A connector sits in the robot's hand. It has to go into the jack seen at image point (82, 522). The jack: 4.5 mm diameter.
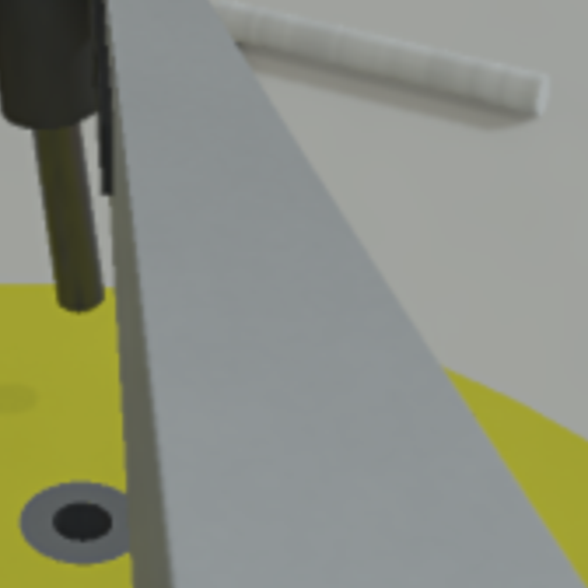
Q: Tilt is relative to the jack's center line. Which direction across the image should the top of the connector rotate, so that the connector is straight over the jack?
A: Right

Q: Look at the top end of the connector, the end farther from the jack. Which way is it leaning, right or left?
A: Left

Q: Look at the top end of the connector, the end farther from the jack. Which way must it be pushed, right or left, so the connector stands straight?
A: Right

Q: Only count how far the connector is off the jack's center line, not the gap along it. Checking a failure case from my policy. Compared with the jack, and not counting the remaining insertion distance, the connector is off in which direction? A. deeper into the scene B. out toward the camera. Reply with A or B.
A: A

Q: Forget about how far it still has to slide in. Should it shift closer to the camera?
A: Yes

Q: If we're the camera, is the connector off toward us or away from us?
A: away from us
